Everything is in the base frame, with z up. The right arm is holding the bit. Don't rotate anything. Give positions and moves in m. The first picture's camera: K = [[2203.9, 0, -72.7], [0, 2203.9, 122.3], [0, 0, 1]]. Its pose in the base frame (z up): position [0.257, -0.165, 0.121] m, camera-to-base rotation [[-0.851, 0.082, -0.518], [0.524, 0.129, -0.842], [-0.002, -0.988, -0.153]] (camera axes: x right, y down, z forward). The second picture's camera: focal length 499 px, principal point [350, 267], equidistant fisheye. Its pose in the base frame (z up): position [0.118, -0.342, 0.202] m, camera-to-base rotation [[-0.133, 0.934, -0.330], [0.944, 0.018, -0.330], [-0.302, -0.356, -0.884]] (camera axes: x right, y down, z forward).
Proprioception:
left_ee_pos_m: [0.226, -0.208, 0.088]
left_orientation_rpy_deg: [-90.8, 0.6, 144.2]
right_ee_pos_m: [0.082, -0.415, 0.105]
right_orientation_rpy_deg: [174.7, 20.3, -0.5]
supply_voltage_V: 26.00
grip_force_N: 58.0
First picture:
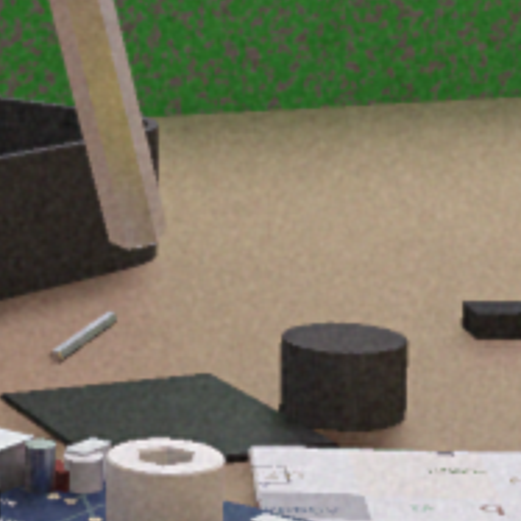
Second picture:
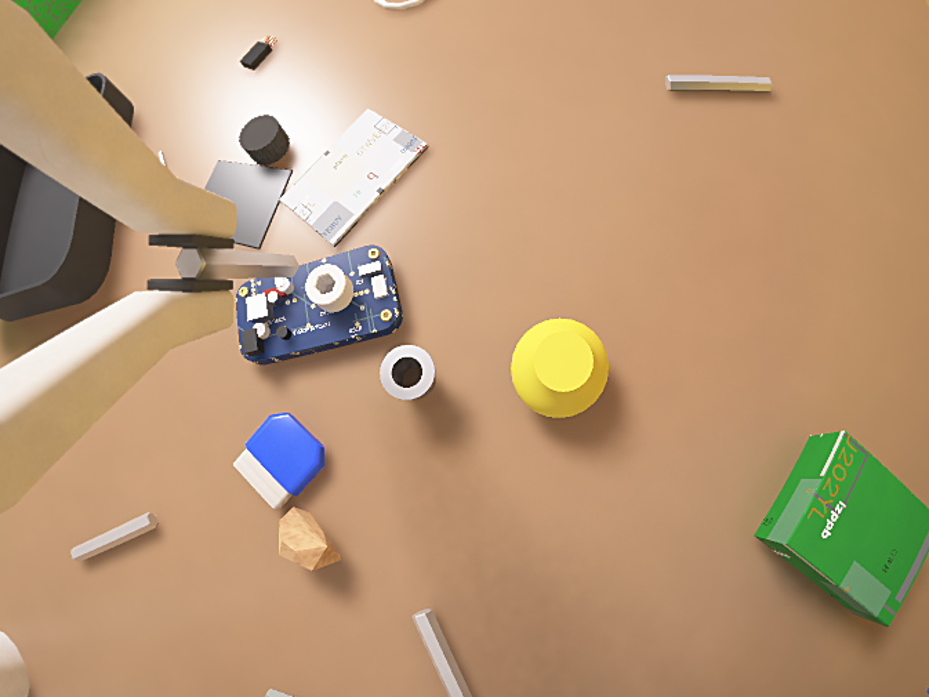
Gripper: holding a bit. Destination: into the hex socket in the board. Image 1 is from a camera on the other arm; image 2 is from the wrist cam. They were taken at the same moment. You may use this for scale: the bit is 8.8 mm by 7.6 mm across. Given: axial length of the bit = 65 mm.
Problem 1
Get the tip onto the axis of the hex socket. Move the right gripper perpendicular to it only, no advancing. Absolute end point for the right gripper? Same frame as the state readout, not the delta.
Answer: [0.077, -0.415, 0.105]
